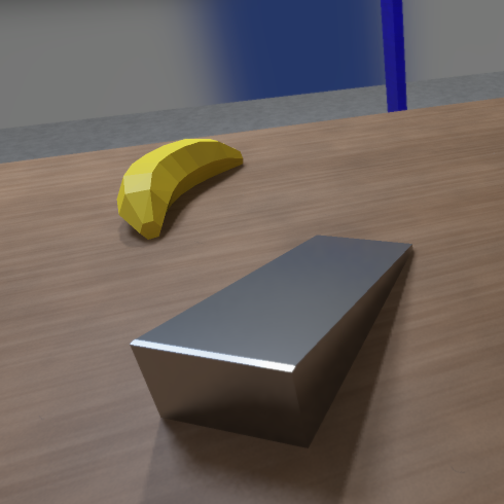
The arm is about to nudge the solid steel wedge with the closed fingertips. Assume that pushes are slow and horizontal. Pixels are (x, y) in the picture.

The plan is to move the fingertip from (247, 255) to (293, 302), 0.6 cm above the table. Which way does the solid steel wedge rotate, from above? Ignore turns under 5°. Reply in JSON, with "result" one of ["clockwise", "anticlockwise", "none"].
{"result": "clockwise"}
